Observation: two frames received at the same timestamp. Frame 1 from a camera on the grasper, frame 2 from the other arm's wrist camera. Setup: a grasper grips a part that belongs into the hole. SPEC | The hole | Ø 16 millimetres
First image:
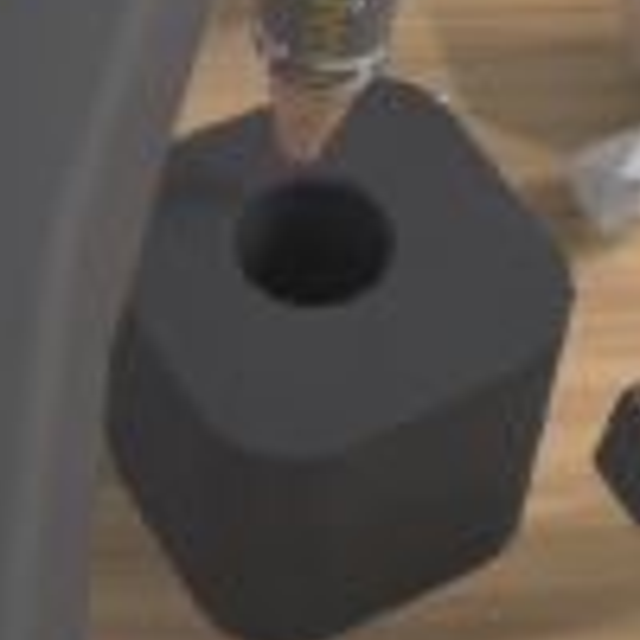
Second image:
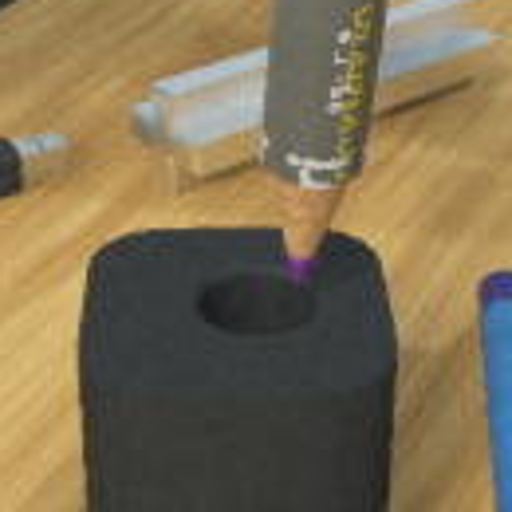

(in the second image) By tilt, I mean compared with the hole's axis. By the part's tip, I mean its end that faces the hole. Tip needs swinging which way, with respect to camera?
Toward the camera.
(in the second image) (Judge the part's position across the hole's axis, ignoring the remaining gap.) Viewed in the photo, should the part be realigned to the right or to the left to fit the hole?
Left
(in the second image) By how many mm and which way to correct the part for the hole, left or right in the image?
5.4 mm left
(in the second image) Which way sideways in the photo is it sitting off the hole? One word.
right
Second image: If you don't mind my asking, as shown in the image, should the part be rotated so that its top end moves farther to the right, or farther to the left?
Its top end should move 4° farther to the left.
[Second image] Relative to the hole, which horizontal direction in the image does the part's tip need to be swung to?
Right
